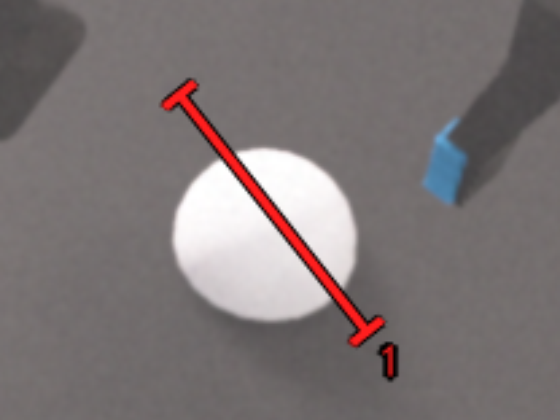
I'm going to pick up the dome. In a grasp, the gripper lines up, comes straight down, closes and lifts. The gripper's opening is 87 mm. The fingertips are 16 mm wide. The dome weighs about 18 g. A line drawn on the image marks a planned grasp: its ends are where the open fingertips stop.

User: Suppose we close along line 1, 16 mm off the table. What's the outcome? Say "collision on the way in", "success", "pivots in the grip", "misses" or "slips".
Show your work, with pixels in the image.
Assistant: Open fingertips: (179, 95) and (366, 331)
Way in: clear.
The fingers overlap it by 9 mm from their tips.
They meet a corner or a slope.
That's too steep for friction to hold.
Answer: slips
